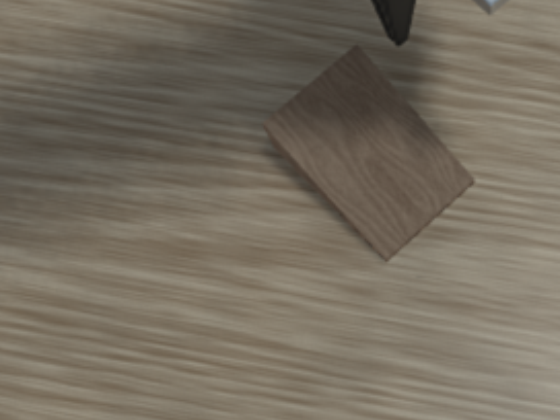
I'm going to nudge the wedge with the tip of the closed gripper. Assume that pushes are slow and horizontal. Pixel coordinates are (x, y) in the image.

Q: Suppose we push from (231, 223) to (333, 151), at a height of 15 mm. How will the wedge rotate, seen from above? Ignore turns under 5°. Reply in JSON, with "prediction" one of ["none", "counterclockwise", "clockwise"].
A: {"prediction": "none"}

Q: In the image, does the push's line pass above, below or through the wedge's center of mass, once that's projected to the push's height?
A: Through it

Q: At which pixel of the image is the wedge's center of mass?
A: (357, 142)

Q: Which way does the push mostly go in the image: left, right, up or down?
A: right
